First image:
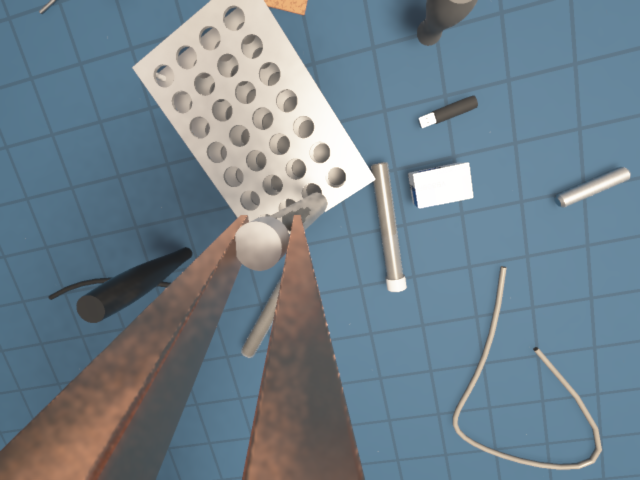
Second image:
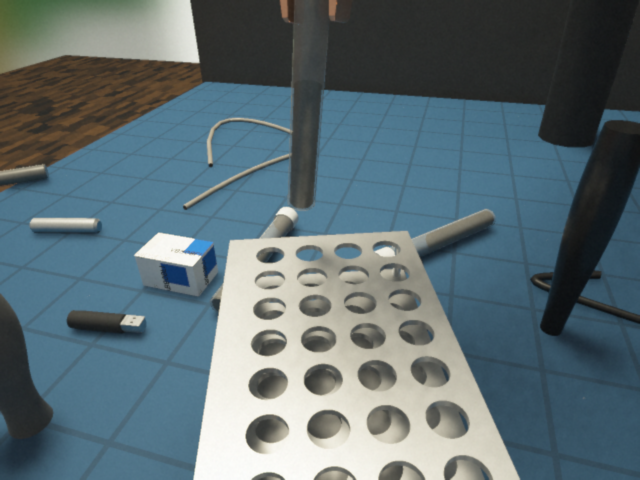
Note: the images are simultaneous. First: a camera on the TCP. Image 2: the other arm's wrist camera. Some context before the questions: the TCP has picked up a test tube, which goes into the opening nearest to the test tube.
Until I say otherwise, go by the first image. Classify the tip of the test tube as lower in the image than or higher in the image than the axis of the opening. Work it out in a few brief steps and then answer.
Leading end at (317, 203), opening at (311, 193)
Gap along the axis ≈ 27.1 mm
Pushed straight in, it lands at (320, 198)
Its miss has a component of 5.1 px down in the image
Scale that way ≈ 1.33 px/mm
Offset = 5.1 / 1.33 = 3.8 mm
=> lower

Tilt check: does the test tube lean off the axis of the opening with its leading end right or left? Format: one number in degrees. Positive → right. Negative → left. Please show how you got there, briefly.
Leading end at (317, 203)
50 mm back along its center line: (300, 215)
If it were straight, that would be at (308, 215)
The difference has a component of 8.8 px left
At about 1.87 px/mm, that's 8.8 / 1.87 = 4.7 mm
Its tail end leans asin(4.7 / 50) = 5° that way, so its leading end points right
=> 5

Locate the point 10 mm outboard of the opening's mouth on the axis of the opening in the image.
(310, 194)

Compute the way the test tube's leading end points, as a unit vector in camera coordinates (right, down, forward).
[0.18, -0.22, 0.96]

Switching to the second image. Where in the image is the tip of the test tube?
(301, 204)

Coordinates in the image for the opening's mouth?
(309, 252)

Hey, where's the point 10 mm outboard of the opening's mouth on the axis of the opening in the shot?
(309, 237)

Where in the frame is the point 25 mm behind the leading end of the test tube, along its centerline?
(303, 161)

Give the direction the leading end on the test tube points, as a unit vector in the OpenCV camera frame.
[-0.07, 0.80, 0.59]

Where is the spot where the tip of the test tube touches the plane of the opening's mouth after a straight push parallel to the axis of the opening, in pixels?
(302, 246)

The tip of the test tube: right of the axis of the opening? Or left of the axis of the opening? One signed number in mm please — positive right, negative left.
-3.5

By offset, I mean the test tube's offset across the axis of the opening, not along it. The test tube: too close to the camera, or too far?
Too far

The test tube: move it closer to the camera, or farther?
Closer
